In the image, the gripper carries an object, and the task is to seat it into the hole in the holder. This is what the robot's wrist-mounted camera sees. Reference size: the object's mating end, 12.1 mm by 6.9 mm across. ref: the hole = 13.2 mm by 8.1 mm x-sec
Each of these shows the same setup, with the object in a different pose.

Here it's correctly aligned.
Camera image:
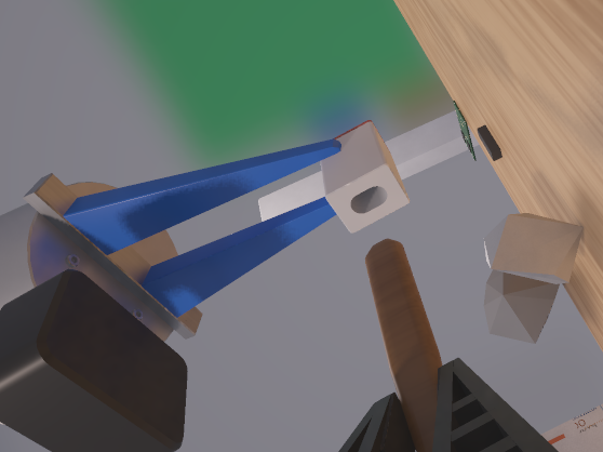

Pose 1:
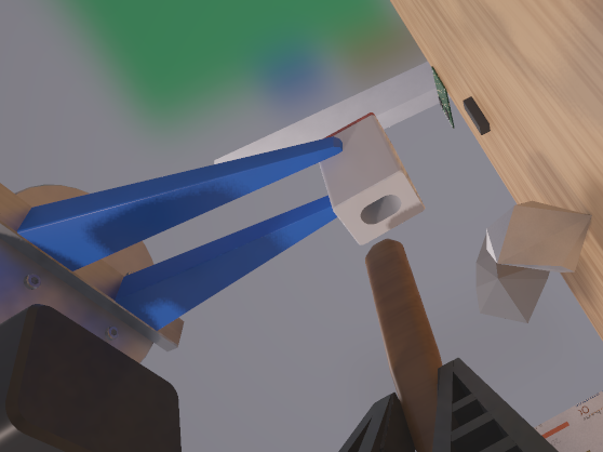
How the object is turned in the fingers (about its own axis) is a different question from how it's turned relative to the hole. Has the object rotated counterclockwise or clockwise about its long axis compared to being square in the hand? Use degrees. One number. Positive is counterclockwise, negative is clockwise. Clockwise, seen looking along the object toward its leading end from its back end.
0
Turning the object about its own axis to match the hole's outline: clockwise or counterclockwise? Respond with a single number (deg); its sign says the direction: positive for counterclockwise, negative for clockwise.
0
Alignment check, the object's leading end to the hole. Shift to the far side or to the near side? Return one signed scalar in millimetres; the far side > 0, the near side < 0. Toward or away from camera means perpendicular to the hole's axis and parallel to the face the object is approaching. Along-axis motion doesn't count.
-6.7

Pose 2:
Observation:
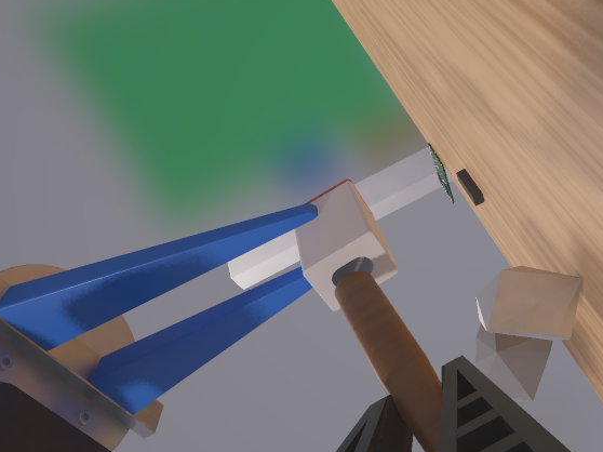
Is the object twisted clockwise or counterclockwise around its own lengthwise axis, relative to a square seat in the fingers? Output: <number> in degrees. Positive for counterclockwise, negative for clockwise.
-6
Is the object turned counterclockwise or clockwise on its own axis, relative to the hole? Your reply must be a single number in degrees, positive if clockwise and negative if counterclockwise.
7
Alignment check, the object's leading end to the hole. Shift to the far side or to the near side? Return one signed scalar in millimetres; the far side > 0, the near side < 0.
-1.8
